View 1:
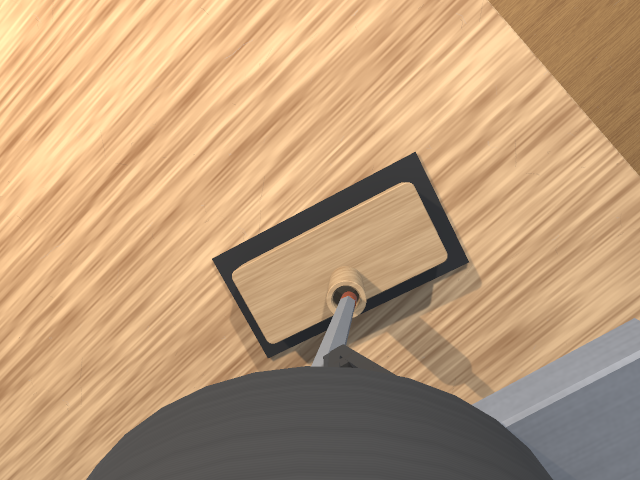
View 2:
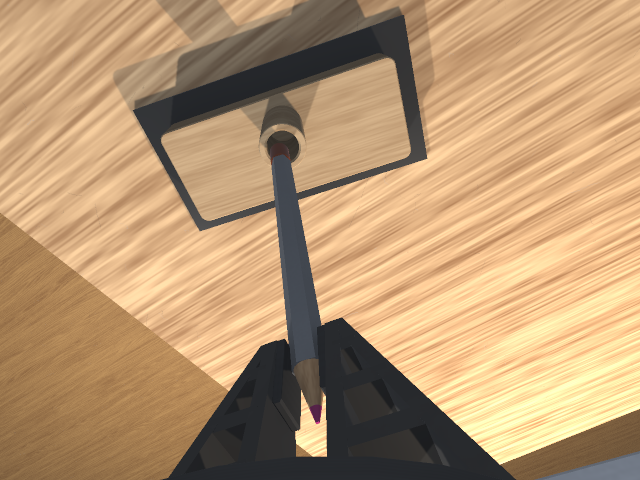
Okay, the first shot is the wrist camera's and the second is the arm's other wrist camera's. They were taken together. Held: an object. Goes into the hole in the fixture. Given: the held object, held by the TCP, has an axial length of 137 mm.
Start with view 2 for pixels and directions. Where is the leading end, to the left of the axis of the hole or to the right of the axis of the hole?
left
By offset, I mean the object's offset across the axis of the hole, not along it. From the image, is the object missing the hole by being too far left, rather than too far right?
Yes
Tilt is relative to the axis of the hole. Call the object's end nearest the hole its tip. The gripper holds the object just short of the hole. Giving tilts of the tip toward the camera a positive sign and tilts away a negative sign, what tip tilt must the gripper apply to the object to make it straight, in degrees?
-6.3°
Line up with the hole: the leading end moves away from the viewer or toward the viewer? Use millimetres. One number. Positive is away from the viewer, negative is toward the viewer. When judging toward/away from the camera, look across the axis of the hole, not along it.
-1
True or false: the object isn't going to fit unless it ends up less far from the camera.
True
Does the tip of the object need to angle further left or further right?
Further right
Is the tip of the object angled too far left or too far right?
Too far left
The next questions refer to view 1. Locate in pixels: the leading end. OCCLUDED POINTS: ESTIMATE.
(349, 299)
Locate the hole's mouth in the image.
(346, 300)
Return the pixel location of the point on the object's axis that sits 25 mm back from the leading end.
(346, 308)
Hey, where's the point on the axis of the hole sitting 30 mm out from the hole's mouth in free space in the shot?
(346, 317)
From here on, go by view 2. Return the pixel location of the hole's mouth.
(282, 147)
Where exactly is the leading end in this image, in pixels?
(279, 151)
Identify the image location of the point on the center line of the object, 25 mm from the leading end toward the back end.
(282, 174)
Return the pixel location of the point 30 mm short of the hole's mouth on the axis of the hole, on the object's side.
(282, 168)
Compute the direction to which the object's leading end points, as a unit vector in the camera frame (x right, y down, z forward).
[-0.14, -0.60, 0.79]
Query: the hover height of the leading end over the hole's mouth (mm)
2 mm
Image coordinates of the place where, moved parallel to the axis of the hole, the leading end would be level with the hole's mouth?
(279, 149)
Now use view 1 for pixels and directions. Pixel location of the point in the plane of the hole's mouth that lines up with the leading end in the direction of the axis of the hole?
(349, 298)
